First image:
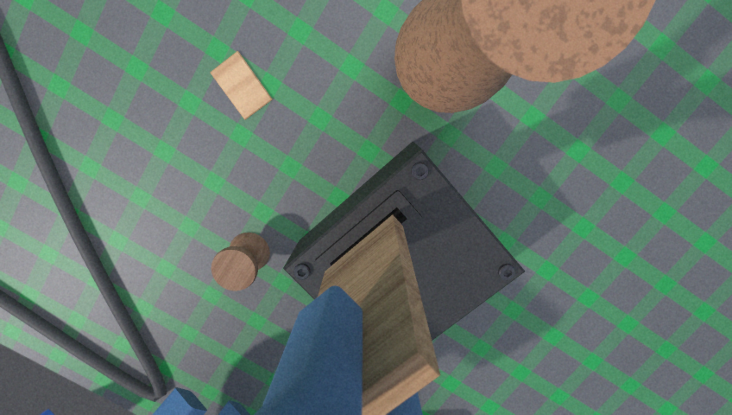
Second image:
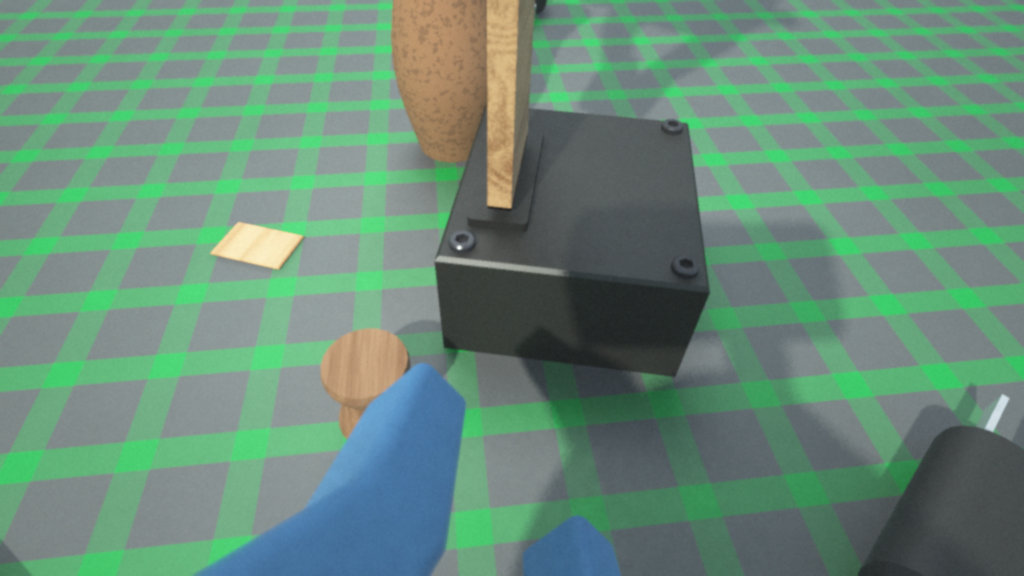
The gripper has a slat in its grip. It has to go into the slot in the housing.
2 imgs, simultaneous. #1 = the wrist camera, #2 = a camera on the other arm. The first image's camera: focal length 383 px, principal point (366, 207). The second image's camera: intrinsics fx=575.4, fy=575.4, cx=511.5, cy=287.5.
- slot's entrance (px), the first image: (367, 241)
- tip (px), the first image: (363, 248)
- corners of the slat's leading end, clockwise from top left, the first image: (325, 271), (392, 214), (402, 225), (335, 281)
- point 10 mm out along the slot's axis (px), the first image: (367, 251)
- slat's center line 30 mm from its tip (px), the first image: (360, 286)
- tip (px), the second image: (509, 166)
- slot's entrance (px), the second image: (508, 169)
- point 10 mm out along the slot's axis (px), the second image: (509, 136)
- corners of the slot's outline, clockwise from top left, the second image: (506, 133), (527, 135), (511, 211), (487, 208)
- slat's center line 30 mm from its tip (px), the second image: (512, 52)
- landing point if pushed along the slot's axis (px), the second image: (508, 175)
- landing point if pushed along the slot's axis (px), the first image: (363, 246)

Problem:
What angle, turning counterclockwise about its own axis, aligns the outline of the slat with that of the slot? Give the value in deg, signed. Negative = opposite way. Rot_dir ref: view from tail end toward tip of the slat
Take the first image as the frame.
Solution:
0.0

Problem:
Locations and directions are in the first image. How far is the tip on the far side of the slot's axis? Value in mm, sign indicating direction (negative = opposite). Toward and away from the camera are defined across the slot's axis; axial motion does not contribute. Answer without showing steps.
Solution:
+2

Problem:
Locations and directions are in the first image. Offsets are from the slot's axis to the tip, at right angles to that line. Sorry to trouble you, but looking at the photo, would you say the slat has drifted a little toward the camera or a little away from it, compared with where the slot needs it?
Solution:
away

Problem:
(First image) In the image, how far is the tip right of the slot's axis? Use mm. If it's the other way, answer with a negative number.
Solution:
-1

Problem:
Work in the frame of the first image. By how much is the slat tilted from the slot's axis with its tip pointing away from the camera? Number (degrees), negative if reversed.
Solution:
-0.2
